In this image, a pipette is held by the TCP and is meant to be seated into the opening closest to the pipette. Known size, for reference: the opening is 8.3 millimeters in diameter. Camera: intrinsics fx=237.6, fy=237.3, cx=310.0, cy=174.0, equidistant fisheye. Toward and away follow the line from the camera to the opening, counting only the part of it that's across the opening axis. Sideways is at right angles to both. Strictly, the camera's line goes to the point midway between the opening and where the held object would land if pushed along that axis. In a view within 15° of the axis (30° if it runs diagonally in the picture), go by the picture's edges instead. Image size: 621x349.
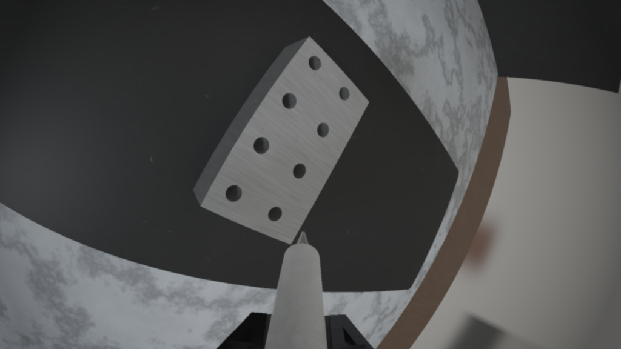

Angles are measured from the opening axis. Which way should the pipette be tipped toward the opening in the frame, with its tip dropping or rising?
dropping

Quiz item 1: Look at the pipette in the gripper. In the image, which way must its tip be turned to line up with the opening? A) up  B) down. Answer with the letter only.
B

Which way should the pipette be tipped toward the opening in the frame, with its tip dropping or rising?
dropping

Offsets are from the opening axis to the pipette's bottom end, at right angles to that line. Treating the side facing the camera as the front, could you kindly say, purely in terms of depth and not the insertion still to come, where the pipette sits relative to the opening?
Behind it

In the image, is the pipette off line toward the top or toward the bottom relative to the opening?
Toward the top

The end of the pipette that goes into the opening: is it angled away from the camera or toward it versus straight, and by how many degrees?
Away from the camera, 30°
